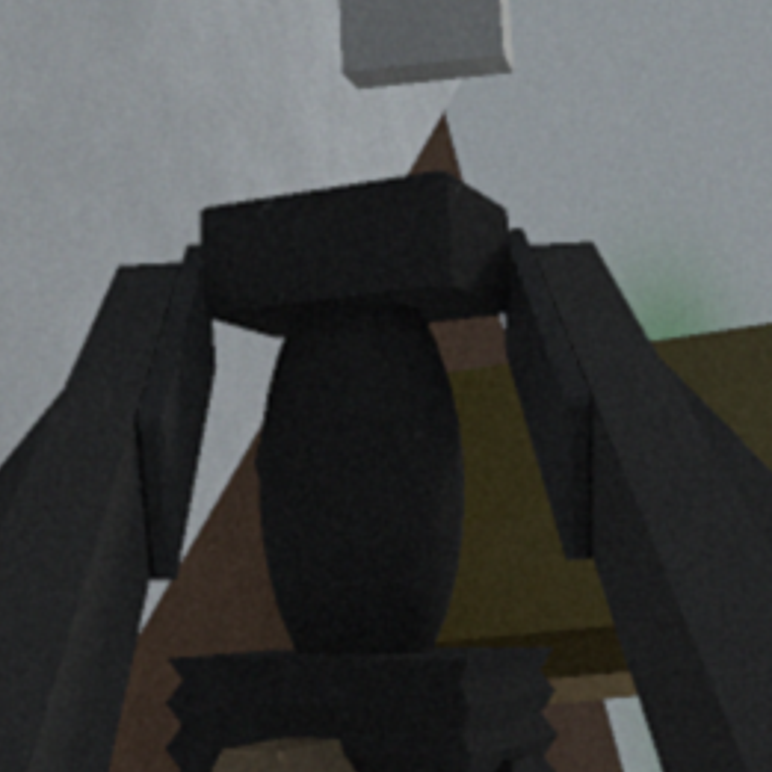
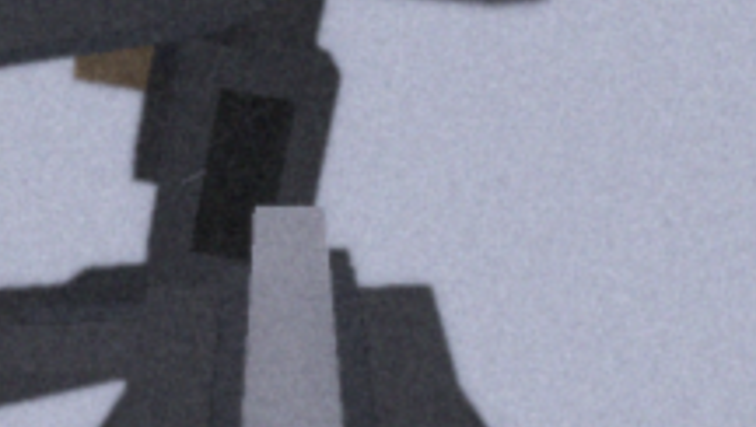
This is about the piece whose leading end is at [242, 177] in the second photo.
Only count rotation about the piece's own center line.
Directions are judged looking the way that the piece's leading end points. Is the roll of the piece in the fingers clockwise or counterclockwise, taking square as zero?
Counterclockwise
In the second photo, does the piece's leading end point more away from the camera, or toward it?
Toward
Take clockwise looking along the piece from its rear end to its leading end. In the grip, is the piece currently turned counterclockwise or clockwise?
Counterclockwise
